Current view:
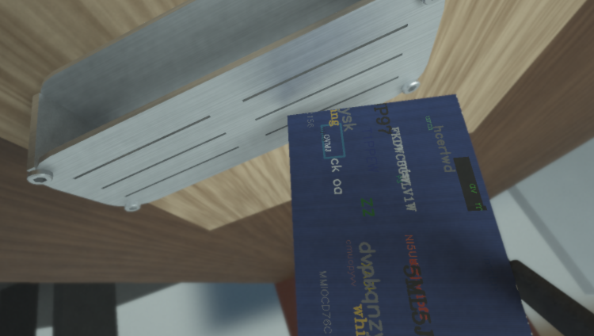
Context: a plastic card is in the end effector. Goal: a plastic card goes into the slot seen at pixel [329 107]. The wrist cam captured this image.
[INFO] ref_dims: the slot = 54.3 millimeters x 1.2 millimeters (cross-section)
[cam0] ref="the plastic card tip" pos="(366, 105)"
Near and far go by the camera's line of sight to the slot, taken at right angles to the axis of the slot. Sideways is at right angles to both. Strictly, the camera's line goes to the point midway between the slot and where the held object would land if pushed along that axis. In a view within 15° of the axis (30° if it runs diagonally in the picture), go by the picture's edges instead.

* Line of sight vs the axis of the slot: 60°
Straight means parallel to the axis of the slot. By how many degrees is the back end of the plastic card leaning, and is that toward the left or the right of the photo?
17°, toward the left.
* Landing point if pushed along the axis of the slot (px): (353, 82)
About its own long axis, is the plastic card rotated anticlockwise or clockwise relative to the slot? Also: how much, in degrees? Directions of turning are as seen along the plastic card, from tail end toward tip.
3° clockwise
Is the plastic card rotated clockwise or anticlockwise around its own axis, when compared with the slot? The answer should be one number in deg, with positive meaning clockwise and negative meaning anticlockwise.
3
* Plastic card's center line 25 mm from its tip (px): (378, 176)
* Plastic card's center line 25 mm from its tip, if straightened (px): (404, 170)
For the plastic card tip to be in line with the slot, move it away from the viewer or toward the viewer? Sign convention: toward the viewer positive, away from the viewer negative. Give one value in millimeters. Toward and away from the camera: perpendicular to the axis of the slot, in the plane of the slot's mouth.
-7
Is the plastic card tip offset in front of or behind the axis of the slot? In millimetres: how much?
7 mm in front
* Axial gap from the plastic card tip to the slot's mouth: 10 mm
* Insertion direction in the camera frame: [-0.29, -0.84, 0.47]
